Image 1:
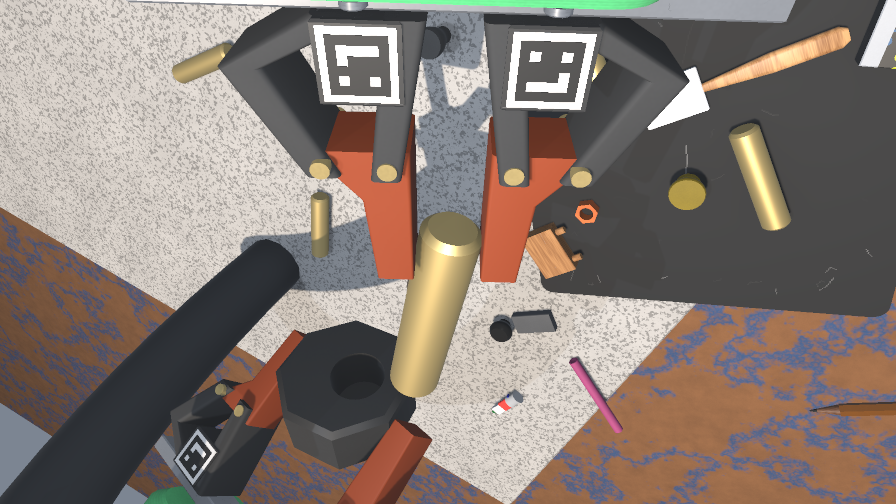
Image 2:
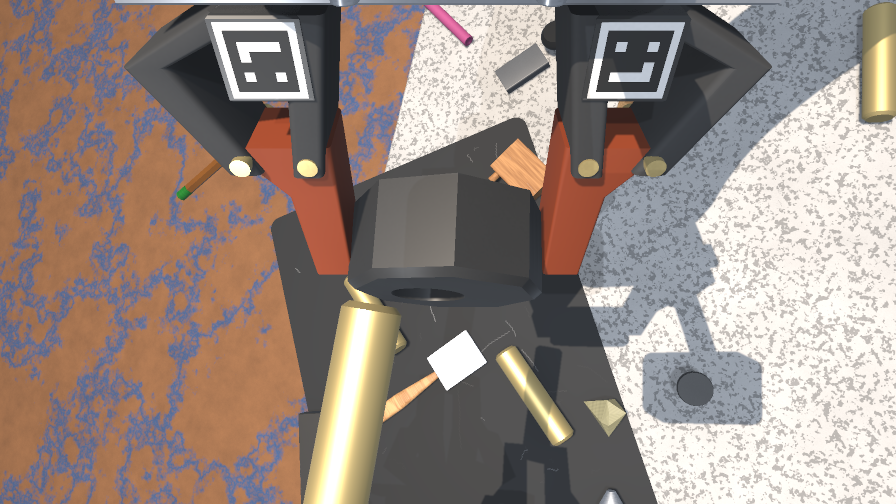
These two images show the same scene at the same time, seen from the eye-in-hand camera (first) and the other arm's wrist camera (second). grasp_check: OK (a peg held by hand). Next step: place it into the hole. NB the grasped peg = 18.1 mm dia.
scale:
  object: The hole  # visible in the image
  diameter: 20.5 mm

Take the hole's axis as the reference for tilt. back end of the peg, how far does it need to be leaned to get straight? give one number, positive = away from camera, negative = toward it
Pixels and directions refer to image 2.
-7°
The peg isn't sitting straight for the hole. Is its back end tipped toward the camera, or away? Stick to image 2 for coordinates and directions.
Away
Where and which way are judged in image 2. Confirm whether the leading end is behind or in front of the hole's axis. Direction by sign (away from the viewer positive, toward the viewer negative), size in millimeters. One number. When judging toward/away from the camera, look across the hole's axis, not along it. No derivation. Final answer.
15
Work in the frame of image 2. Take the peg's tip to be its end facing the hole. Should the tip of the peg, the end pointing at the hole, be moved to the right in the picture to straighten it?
No
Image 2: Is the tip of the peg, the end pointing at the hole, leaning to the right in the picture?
Yes
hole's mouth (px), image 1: (357, 375)
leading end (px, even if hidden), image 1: (413, 378)
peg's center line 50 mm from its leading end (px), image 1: (437, 289)
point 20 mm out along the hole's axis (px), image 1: (352, 343)
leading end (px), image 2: (372, 304)
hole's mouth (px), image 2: (427, 295)
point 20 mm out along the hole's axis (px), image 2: (423, 369)
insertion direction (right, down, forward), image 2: [0.05, -0.97, 0.24]
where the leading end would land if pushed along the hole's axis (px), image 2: (373, 299)
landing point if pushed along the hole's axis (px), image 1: (413, 380)
